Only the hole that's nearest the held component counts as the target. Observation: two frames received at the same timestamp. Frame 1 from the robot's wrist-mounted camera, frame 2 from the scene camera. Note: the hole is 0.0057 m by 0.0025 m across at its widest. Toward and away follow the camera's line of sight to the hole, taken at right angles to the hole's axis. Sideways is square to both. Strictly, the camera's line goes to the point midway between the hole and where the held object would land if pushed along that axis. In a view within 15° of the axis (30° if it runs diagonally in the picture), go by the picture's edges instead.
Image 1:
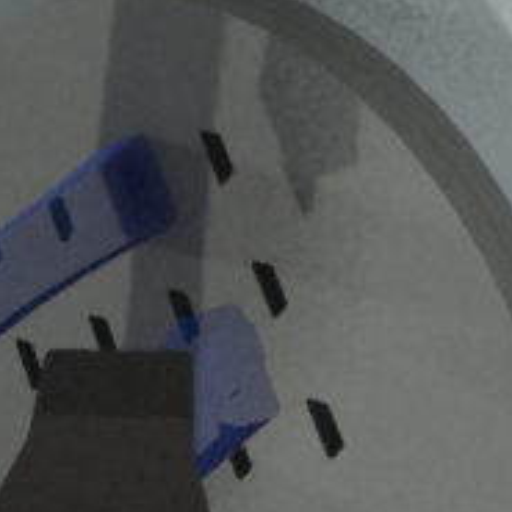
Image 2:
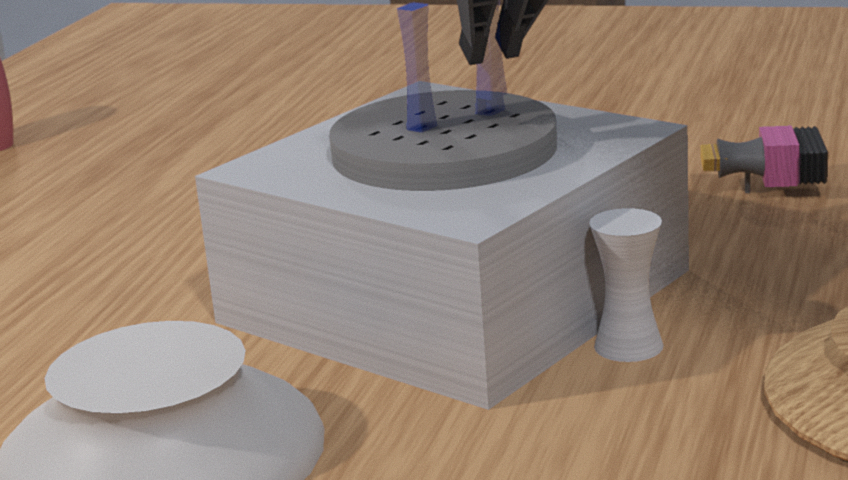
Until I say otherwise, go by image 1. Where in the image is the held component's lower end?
(252, 340)

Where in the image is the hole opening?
(270, 287)

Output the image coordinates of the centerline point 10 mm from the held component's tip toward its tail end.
(197, 397)

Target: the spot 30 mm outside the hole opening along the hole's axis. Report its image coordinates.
(92, 462)

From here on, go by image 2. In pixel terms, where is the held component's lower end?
(492, 107)

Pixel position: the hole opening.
(493, 126)

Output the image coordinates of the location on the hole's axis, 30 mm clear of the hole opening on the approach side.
(488, 46)

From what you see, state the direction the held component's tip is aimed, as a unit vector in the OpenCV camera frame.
[0.07, 0.92, 0.39]

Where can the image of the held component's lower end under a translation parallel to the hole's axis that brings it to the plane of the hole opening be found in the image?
(493, 128)

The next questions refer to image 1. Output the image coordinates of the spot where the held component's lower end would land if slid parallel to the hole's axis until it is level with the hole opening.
(289, 302)

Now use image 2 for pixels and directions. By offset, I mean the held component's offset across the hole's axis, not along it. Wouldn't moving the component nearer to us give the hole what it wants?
No

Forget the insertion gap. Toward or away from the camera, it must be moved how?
Away from the camera
